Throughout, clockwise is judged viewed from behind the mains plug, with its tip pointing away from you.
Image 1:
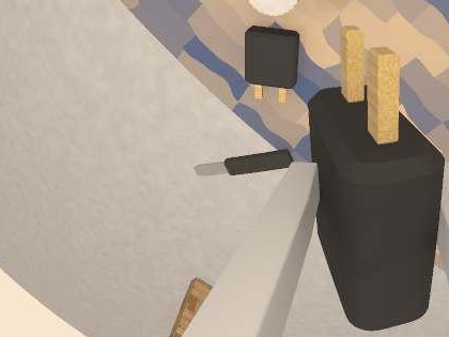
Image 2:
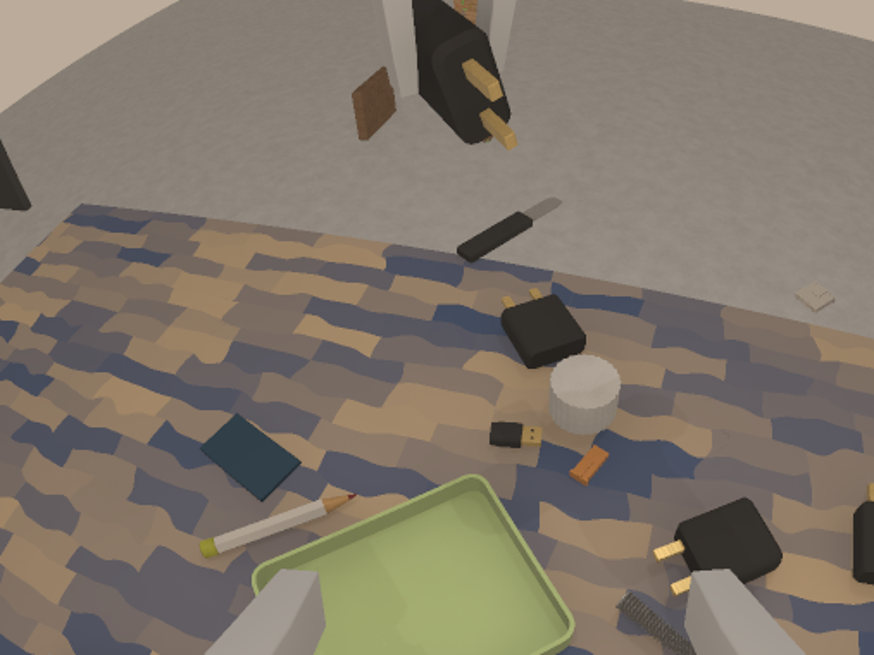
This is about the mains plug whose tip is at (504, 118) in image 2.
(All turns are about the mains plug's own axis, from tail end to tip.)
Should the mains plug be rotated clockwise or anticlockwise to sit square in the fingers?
Anticlockwise
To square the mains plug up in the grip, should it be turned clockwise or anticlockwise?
Anticlockwise
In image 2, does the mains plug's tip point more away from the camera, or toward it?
Toward
